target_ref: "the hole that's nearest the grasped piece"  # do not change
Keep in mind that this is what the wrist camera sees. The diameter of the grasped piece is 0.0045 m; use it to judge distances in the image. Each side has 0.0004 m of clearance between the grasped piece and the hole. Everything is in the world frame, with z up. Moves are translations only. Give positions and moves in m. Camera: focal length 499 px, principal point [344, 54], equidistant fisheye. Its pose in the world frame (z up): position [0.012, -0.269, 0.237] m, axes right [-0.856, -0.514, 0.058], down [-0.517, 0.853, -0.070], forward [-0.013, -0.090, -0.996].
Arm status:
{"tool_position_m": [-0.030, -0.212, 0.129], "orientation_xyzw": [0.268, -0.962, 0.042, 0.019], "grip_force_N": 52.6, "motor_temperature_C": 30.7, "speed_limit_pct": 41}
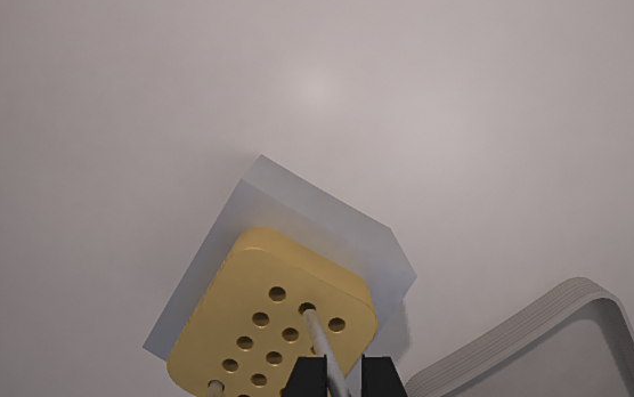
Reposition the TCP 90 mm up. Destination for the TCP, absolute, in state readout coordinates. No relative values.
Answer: [-0.030, -0.212, 0.219]
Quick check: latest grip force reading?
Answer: 52.6 N
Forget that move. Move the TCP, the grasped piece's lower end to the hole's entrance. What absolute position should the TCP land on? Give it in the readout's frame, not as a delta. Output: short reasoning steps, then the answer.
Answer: Now at [-0.030, -0.212, 0.129]
Move by [0.001, 0.001, -0.004]
x: -0.030 + 0.001 = -0.029
y: -0.212 + 0.001 = -0.211
z: 0.129 - 0.004 = 0.125
Answer: [-0.029, -0.211, 0.125]
